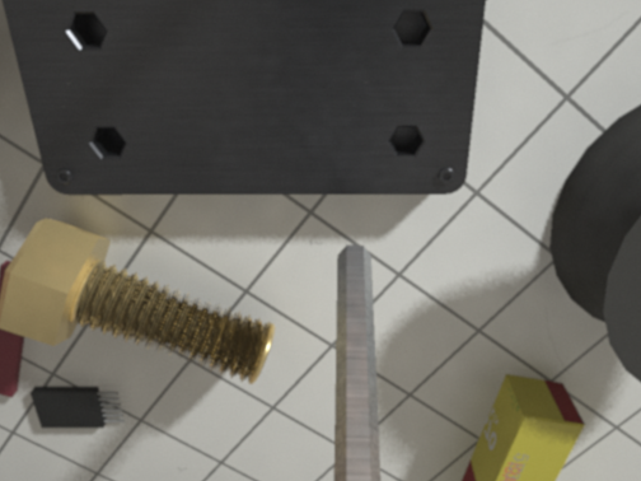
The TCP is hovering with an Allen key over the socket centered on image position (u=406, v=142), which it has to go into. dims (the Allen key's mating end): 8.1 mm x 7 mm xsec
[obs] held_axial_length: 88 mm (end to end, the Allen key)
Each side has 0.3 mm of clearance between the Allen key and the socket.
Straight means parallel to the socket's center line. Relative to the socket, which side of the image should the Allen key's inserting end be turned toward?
Left

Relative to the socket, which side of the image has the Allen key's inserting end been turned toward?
Right

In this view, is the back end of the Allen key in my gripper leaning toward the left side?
Yes

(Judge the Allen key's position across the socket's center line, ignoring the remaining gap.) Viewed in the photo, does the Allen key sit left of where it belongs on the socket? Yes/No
Yes

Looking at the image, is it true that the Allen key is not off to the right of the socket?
Yes

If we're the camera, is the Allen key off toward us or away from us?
away from us

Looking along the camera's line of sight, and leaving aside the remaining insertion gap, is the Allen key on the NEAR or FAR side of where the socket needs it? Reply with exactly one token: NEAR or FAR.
FAR

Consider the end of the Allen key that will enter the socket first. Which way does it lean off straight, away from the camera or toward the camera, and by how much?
Toward the camera, 18°

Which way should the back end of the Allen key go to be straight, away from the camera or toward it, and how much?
Toward the camera, 18 degrees.
